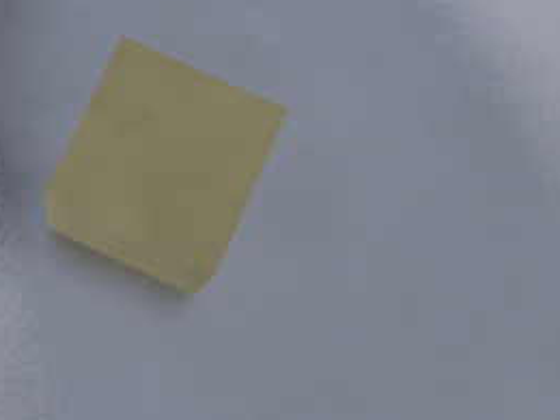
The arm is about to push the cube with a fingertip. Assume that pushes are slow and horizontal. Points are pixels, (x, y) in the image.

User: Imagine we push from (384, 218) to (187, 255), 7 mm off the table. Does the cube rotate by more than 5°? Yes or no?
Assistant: Yes
